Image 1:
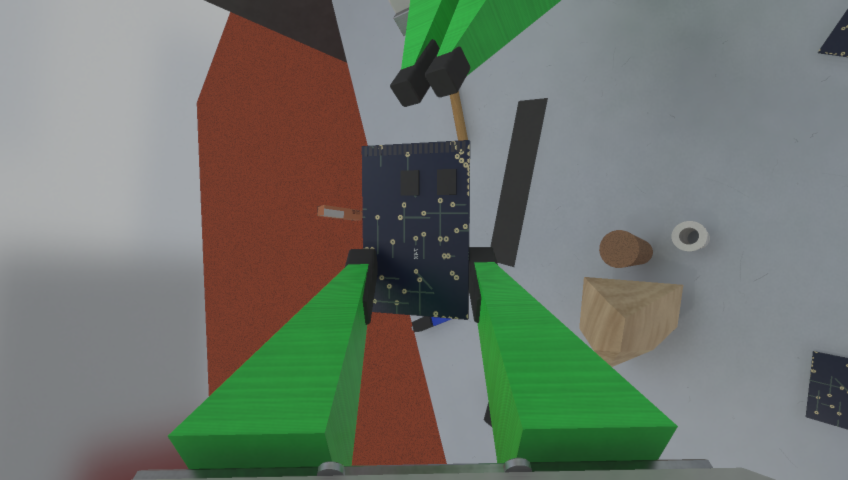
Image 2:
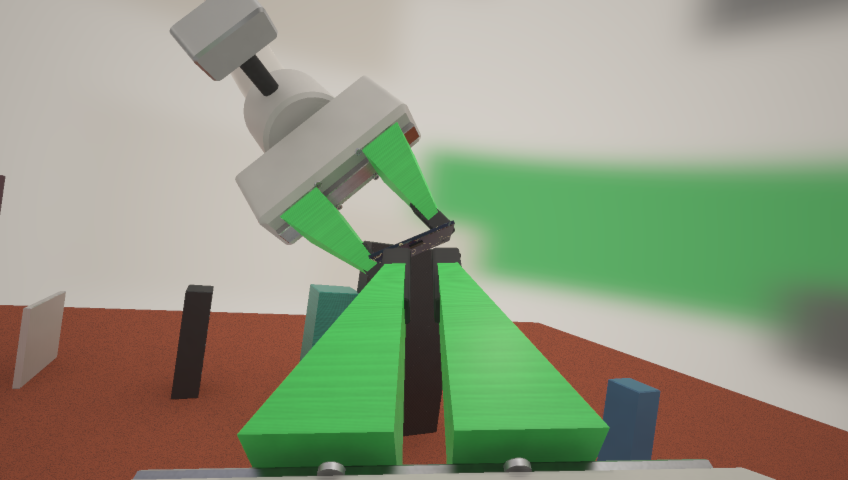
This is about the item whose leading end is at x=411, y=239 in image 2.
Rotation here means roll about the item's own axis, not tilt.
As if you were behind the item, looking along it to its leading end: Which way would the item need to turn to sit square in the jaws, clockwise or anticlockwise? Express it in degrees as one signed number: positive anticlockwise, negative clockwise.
-17.9
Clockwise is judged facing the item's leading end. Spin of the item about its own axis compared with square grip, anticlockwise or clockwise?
clockwise
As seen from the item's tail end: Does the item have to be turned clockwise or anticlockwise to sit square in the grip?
clockwise
